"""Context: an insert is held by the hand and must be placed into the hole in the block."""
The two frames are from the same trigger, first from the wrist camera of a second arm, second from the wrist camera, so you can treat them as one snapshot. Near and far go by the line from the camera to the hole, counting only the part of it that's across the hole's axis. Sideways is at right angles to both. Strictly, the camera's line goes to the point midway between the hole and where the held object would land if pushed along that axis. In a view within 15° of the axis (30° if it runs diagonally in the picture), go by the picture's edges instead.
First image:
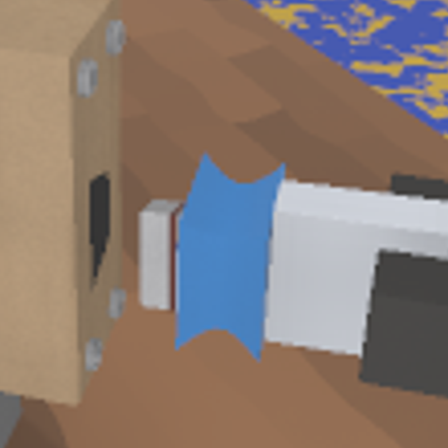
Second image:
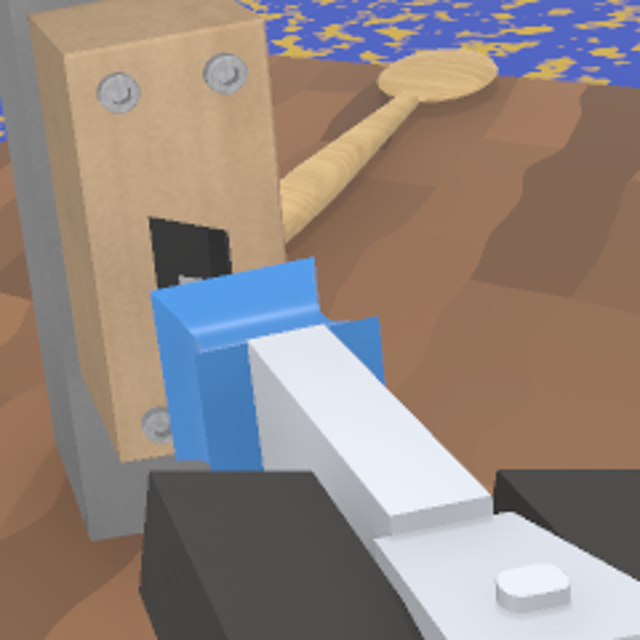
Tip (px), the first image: (146, 243)
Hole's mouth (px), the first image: (100, 221)
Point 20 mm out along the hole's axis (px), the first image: (238, 242)
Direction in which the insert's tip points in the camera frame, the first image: [-0.97, -0.13, 0.21]
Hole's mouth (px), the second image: (194, 279)
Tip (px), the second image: (218, 329)
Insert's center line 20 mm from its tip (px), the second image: (307, 444)
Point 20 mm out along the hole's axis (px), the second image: (269, 378)
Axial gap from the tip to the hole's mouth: 0.0069 m
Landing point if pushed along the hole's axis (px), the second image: (195, 298)
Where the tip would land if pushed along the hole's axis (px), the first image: (100, 236)
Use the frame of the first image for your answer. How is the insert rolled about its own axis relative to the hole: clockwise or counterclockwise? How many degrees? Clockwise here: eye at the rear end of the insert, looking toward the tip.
Counterclockwise, 1 degree
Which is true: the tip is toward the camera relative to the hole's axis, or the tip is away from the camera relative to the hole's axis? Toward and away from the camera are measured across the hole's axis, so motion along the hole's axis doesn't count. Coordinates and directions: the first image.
Away
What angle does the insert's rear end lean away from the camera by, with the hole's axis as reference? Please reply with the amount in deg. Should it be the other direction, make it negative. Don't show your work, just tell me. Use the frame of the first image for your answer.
1
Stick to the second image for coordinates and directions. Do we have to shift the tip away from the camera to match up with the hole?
No
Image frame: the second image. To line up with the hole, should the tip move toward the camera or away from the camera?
Toward
